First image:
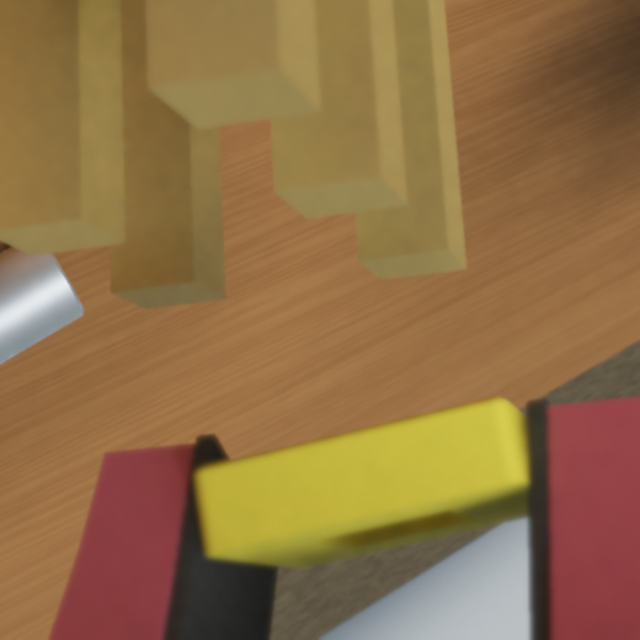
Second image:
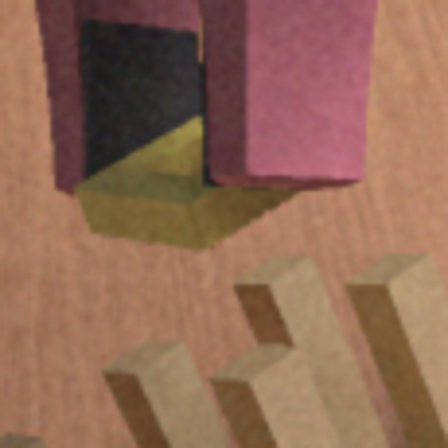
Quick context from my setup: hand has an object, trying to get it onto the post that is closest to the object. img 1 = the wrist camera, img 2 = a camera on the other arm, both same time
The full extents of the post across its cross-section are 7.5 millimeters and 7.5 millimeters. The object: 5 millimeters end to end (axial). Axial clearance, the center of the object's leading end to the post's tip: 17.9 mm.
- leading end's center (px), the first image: (384, 451)
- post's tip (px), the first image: (342, 198)
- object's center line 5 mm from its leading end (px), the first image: (398, 528)
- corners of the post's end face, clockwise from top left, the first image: (274, 191), (381, 176), (407, 205), (306, 218)
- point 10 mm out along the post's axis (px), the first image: (351, 339)
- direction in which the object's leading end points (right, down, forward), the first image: [-0.19, -0.93, 0.31]
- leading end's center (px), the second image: (214, 201)
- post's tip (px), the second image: (253, 362)
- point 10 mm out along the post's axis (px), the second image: (217, 279)
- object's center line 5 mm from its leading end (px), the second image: (199, 156)
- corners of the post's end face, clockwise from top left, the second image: (207, 378), (256, 344), (299, 346), (249, 381)
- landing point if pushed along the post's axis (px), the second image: (279, 353)
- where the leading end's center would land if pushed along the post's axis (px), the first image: (366, 186)
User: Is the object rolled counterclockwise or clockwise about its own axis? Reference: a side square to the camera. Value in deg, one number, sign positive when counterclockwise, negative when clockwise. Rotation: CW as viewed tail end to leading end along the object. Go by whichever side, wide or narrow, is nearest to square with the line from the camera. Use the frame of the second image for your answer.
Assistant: 35
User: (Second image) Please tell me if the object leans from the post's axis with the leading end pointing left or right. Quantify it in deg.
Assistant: 5 degrees left
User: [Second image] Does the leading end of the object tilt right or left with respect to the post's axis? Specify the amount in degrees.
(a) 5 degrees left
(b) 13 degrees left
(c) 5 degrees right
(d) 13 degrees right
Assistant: a
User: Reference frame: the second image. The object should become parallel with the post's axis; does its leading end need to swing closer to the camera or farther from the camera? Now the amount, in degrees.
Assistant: 6 degrees closer
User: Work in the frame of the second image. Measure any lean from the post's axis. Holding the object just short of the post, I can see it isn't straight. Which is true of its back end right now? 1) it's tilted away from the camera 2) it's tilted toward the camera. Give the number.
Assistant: 2
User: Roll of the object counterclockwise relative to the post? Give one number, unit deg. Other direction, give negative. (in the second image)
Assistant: 0
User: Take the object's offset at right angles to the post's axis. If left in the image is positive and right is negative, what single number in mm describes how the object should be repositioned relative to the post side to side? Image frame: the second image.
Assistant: +3 mm
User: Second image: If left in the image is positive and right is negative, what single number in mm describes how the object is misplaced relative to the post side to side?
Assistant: -3 mm
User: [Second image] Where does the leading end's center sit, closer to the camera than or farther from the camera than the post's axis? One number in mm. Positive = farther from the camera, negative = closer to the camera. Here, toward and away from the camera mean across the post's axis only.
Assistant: -1
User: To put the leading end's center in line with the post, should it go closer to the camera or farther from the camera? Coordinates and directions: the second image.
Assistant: farther
